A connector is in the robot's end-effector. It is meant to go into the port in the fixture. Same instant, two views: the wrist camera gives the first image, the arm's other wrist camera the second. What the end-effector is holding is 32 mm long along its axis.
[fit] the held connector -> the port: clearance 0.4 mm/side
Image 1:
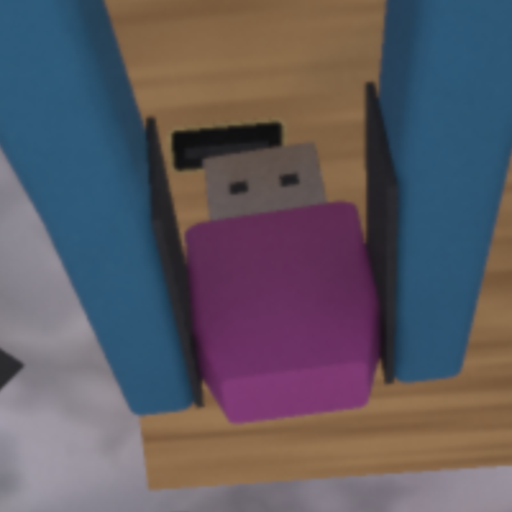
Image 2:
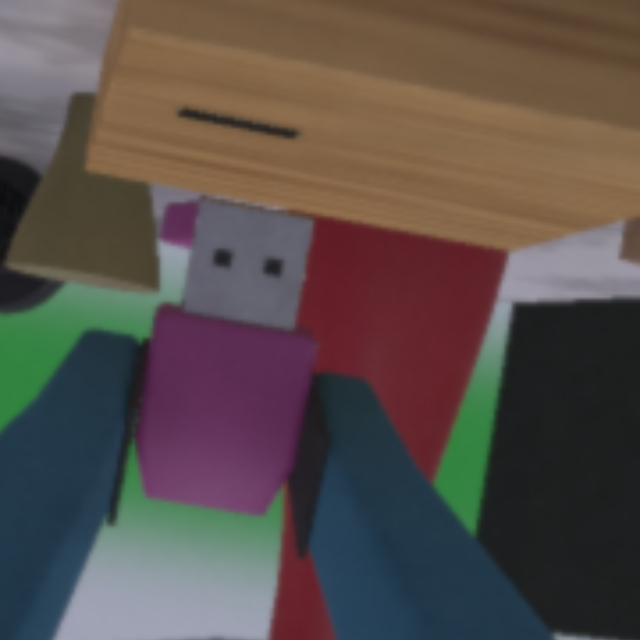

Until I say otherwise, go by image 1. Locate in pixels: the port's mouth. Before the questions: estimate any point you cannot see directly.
x=227, y=146

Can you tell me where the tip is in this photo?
x=260, y=164

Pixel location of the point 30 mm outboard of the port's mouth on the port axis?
x=247, y=298

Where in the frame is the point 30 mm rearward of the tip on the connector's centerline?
x=293, y=378

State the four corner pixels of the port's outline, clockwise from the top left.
x=170, y=131, x=282, y=120, x=282, y=161, x=173, y=171

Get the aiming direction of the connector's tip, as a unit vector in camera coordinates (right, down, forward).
[-0.03, -0.78, 0.63]

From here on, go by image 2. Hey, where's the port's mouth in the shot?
x=238, y=123

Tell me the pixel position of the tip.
x=257, y=206

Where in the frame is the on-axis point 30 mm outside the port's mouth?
x=191, y=404

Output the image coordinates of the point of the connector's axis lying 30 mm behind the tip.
x=207, y=483

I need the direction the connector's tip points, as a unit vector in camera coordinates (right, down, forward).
[0.18, -0.97, -0.17]

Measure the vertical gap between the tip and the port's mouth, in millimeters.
8.6 mm

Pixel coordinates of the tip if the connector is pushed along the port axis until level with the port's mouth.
x=270, y=125

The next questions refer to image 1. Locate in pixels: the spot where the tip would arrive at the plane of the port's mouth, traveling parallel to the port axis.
x=253, y=127

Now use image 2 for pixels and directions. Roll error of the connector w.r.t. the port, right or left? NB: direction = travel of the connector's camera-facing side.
left

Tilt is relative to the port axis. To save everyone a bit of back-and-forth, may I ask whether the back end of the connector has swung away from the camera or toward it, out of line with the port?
Away

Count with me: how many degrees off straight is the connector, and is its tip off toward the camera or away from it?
11 degrees, toward the camera.

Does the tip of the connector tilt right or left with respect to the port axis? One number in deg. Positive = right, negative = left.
1

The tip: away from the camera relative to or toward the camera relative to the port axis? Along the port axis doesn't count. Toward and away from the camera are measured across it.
toward

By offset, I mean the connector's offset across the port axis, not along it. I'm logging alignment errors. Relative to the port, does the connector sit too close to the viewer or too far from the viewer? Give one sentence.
It sits too close to the viewer.
